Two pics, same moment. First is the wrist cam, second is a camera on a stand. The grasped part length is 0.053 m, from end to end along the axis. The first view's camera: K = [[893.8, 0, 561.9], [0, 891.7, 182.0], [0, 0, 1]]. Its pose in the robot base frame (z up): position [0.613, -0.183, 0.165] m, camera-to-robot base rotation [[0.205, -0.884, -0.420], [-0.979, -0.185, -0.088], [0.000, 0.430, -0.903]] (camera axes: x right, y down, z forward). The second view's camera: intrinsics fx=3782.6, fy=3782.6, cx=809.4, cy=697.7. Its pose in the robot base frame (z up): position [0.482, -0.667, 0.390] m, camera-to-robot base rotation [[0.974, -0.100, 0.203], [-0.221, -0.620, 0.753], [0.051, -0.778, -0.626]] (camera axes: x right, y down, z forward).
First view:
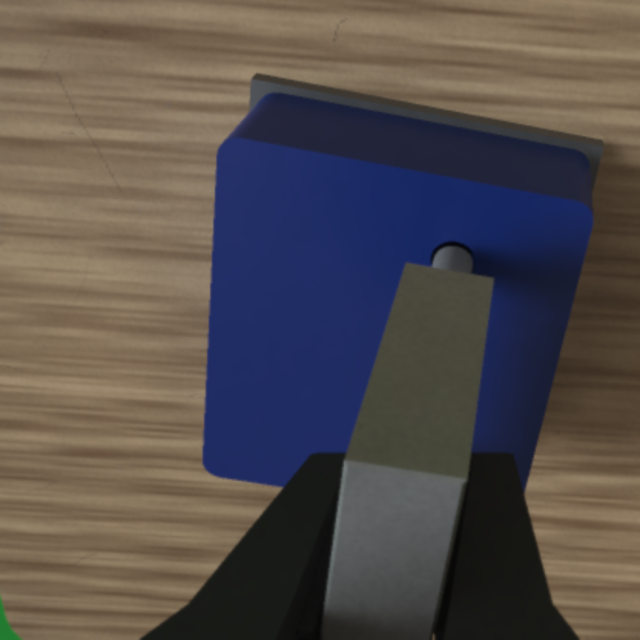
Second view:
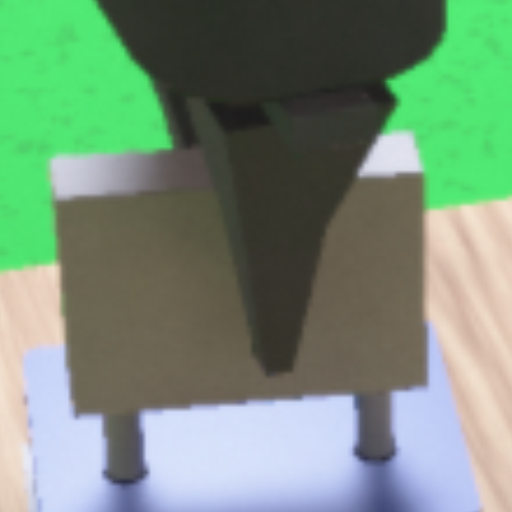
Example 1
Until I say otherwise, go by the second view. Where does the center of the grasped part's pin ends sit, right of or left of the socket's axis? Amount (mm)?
Right, 0.1 mm

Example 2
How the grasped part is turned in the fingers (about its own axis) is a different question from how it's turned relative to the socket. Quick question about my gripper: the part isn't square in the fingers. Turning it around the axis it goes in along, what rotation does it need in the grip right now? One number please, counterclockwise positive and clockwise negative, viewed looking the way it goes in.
12°

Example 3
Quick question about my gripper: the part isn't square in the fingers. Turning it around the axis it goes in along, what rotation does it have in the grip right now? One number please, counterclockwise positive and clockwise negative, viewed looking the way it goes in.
-12°

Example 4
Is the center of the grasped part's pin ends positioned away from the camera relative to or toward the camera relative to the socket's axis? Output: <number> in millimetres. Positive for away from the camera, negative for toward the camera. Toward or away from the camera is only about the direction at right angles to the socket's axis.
-0.1

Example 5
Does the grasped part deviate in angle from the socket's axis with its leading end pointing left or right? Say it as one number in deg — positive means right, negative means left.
0
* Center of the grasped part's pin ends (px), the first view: (435, 360)
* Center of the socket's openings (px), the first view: (435, 360)
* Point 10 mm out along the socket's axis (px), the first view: (426, 399)
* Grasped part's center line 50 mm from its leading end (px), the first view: (379, 628)
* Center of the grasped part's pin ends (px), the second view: (251, 460)
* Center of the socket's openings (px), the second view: (251, 461)
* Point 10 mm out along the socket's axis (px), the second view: (248, 408)
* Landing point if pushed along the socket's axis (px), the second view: (251, 461)
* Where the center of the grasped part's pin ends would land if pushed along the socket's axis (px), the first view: (435, 360)
